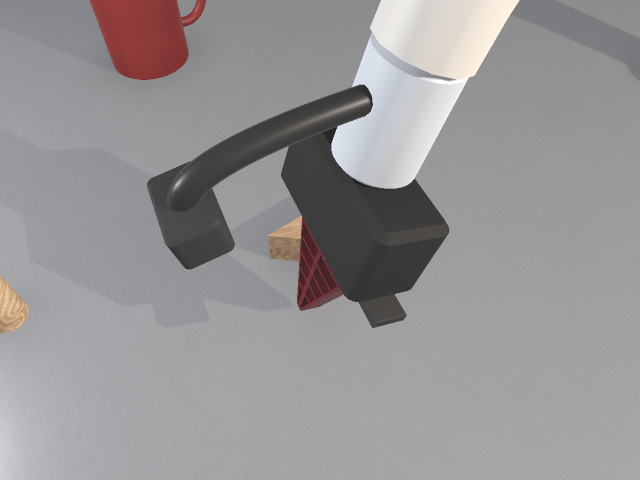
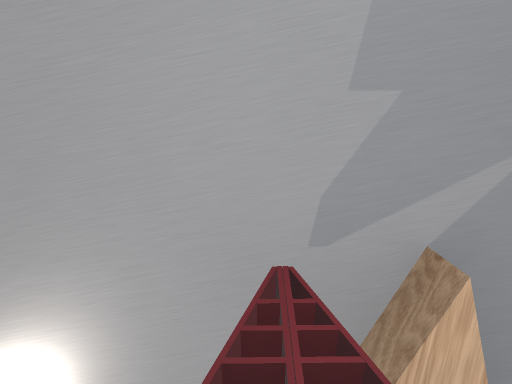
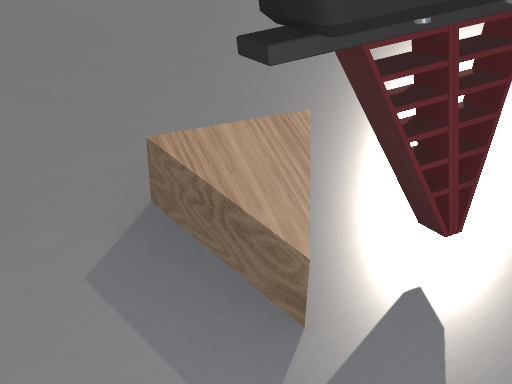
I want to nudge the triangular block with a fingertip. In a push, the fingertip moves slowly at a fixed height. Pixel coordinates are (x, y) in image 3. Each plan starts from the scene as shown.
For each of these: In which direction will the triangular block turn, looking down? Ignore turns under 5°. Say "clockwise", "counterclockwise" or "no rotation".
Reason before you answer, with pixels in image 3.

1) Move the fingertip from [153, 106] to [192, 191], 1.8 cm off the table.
Center of mass: [252, 195]
Looking along the push, its line passes 2.1 cm right of the center of mass.
Pushing on the right turns it counterclockwise.
Answer: counterclockwise

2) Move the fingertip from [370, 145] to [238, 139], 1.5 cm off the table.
Center of mass: [252, 195]
Looking along the push, its line passes 3.6 cm right of the center of mass.
Pushing on the right turns it counterclockwise.
Answer: counterclockwise

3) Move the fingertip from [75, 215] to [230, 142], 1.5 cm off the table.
Center of mass: [252, 195]
Looking along the push, its line passes 3.3 cm left of the center of mass.
Pushing on the left turns it clockwise.
Answer: clockwise

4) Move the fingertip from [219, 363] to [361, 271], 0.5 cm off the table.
Center of mass: [252, 195]
Looking along the push, its line passes 4.7 cm right of the center of mass.
Pushing on the right turns it counterclockwise.
Answer: counterclockwise

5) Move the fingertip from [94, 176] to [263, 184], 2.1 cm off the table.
Center of mass: [252, 195]
The line of the push goes through the center of mass.
The fingertip meets that side 44° from head-on, so it slides along it, and the force ends up left of the center of mass.
That turns it clockwise.
Answer: clockwise
